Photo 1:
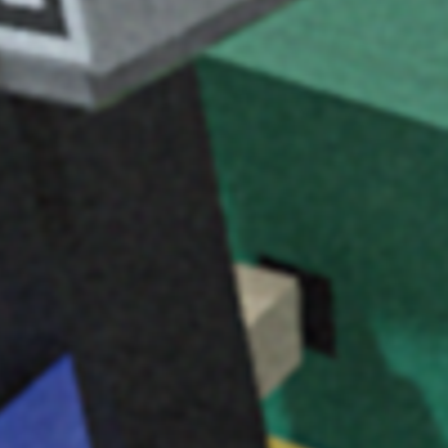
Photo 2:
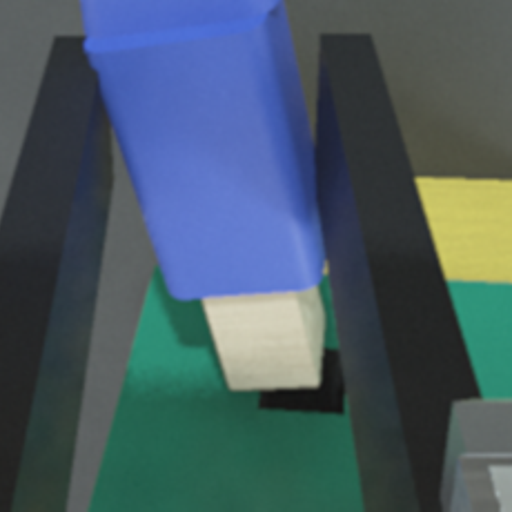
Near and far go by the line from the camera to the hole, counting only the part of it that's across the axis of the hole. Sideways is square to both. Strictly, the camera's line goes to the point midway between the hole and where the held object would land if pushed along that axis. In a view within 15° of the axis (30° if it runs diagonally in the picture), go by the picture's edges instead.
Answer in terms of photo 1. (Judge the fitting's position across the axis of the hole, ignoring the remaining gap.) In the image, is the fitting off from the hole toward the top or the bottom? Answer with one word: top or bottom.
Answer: top
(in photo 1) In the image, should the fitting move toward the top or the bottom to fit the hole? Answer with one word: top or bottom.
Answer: bottom
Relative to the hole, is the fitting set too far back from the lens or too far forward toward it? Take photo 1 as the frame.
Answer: Too far forward toward the lens, 4.1 mm.
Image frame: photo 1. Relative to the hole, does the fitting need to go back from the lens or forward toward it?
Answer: Back from the lens, 4.1 mm.
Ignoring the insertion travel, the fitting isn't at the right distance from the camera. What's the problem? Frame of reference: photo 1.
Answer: It's too close to the camera.
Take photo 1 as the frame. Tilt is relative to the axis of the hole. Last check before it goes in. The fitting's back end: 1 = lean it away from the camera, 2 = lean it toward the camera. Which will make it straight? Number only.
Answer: 1
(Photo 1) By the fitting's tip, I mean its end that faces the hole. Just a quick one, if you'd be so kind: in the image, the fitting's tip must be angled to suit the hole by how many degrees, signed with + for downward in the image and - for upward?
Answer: +7°
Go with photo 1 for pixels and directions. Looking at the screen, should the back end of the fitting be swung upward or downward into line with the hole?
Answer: upward
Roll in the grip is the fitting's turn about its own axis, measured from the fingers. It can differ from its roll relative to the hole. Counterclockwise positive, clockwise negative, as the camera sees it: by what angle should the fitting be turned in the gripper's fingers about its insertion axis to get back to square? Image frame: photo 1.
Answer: 10°
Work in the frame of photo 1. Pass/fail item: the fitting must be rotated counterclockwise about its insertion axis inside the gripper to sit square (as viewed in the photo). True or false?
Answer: True
